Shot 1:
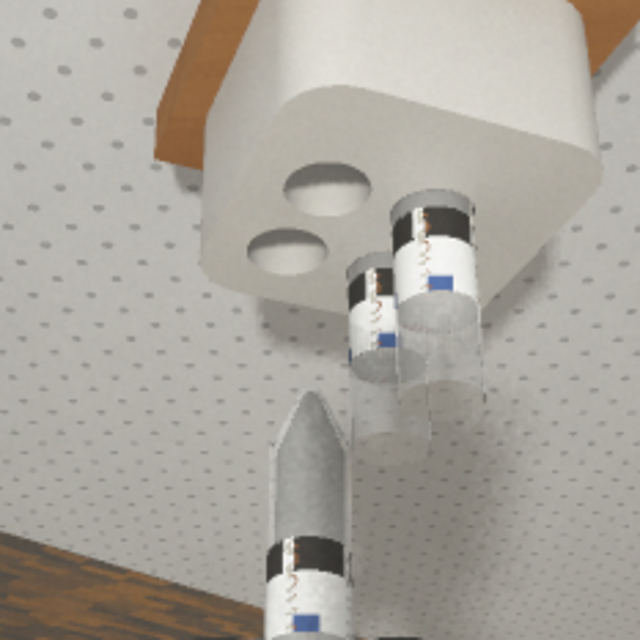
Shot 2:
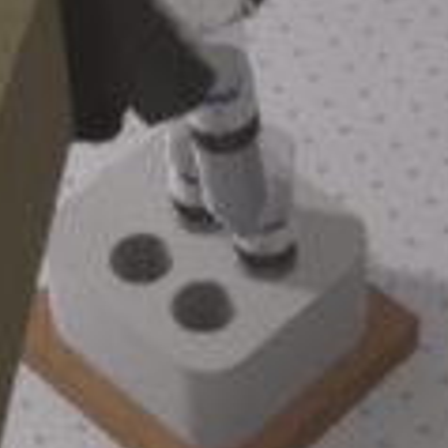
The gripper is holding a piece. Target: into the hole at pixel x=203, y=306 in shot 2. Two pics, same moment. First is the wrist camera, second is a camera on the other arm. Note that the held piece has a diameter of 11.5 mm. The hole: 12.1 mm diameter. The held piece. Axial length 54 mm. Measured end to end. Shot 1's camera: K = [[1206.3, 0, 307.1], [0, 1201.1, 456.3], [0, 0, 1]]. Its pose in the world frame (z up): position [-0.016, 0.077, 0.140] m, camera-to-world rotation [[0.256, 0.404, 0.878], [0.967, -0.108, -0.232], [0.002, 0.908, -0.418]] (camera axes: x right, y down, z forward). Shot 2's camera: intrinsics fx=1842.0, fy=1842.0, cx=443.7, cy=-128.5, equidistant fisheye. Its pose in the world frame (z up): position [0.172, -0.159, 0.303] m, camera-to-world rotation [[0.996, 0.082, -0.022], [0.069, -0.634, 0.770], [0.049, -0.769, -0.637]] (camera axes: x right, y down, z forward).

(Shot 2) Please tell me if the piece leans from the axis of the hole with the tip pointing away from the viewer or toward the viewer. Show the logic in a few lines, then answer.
Tip at (248, 237)
50 mm back along its center line: (205, 24)
If it were straight, that would be at (239, 29)
The difference has a component of 8.2 px away from the viewer
At about 4.6 px/mm, that's 8.2 / 4.6 = 1.8 mm
Its tail end leans asin(1.8 / 50) = 2° that way, so its tip points toward the viewer
=> Toward
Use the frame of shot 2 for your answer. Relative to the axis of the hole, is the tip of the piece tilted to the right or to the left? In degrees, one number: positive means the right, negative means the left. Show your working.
Tip at (248, 237)
50 mm back along its center line: (205, 24)
If it were straight, that would be at (239, 29)
The difference has a component of 33.7 px to the left
At about 6.56 px/mm, that's 33.7 / 6.56 = 5.1 mm
Its tail end leans asin(5.1 / 50) = 6° that way, so its tip points to the right
=> 6
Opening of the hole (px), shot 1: (287, 252)
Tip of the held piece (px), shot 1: (311, 391)
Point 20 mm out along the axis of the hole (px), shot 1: (286, 369)
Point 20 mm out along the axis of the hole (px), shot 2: (198, 236)
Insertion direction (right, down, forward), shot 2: [-0.05, 0.77, 0.64]
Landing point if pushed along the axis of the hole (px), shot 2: (251, 305)
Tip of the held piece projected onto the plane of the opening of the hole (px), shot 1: (311, 280)
